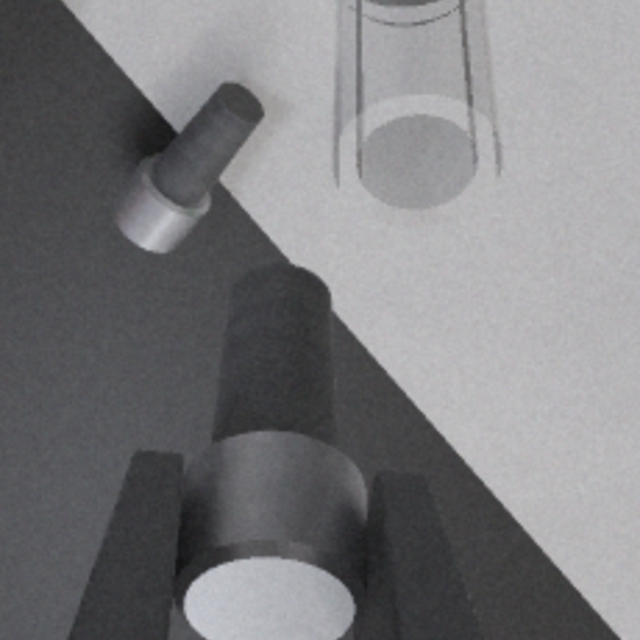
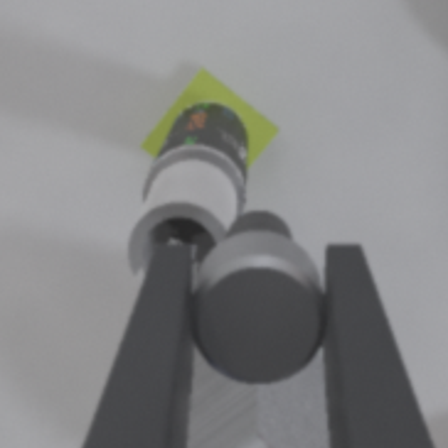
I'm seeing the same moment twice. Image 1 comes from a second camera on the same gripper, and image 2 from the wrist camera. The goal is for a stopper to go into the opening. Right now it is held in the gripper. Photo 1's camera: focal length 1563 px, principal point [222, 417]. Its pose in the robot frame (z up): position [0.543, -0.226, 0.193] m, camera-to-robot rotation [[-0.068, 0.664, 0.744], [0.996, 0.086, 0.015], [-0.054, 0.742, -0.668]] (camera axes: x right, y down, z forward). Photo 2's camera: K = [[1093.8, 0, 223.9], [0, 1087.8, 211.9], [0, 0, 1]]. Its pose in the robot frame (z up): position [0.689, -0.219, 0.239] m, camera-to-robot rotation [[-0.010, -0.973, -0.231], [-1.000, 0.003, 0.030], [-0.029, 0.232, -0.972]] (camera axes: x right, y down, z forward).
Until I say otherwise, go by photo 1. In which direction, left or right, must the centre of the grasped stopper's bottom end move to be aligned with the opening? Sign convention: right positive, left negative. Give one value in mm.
13.4

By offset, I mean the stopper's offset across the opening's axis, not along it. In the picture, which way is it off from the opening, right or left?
left

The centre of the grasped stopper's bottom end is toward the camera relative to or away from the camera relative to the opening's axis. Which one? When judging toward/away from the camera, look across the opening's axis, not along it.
Away

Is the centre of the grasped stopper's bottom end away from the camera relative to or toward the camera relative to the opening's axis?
Away

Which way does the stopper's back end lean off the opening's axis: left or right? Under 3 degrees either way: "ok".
ok

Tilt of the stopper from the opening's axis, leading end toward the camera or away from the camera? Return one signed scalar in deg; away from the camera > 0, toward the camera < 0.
0
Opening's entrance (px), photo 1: [417, 163]
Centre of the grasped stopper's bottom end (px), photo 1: [280, 301]
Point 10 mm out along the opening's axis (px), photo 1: [420, 229]
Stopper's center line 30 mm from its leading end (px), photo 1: [271, 550]
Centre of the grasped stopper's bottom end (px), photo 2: [258, 242]
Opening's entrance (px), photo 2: [179, 252]
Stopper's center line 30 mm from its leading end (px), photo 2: [258, 307]
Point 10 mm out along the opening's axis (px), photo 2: [175, 270]
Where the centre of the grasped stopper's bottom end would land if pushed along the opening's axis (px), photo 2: [258, 217]
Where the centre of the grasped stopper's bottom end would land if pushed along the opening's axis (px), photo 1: [284, 196]

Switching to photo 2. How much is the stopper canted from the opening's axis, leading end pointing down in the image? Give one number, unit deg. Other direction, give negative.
0
